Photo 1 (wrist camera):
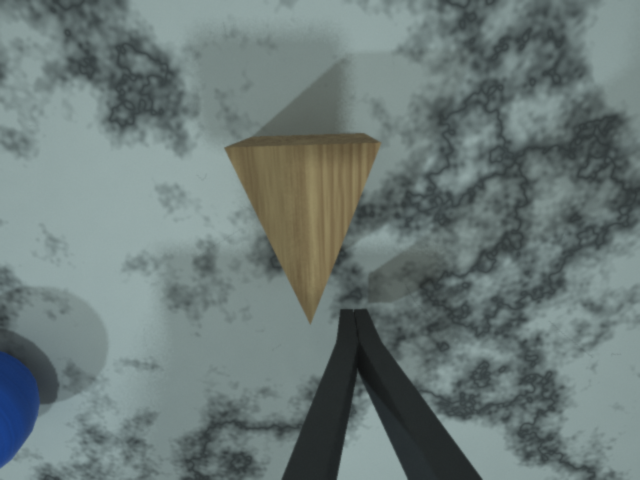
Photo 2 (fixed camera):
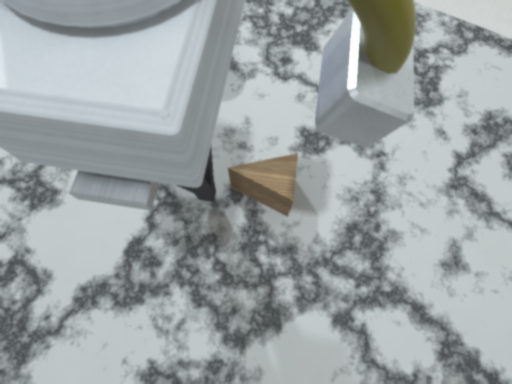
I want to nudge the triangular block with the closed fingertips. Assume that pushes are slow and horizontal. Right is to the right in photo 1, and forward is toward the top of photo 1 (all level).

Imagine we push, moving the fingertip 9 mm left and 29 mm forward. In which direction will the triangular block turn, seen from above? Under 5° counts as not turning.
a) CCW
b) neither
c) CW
c

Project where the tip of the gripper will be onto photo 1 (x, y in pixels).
(326, 241)

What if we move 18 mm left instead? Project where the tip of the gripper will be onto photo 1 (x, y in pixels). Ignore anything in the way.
(297, 323)

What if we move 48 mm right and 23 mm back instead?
(488, 382)

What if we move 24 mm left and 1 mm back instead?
(282, 327)
